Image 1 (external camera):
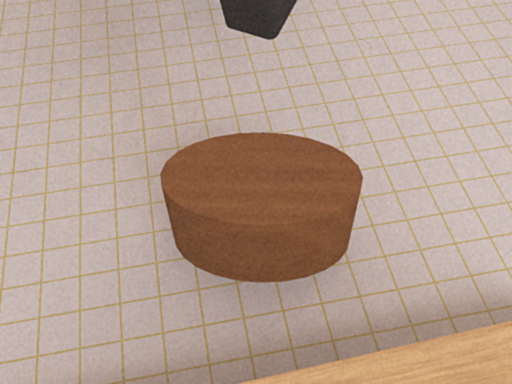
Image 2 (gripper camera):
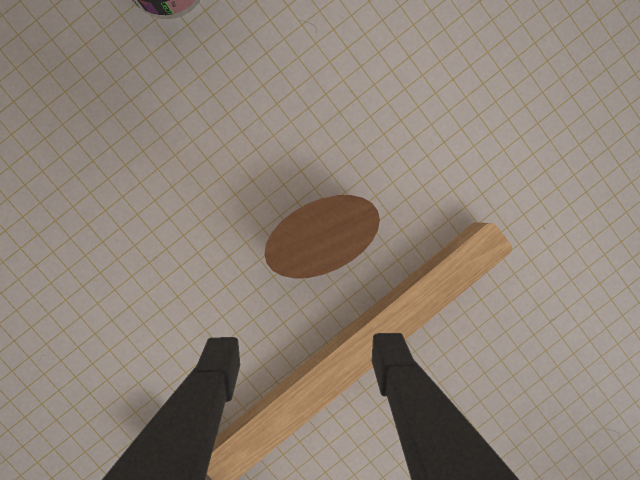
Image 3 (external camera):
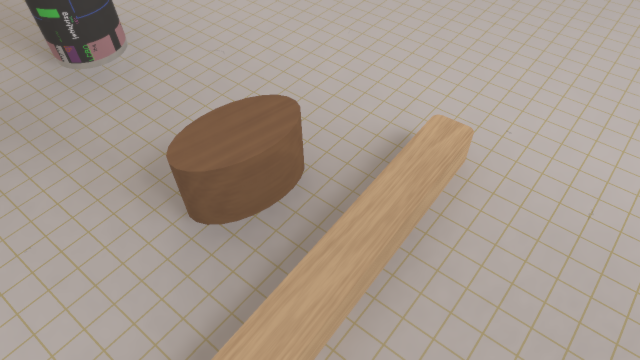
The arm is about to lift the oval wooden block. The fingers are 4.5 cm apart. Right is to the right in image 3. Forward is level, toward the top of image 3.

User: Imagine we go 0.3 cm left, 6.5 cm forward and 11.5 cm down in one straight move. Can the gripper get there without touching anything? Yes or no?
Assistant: No
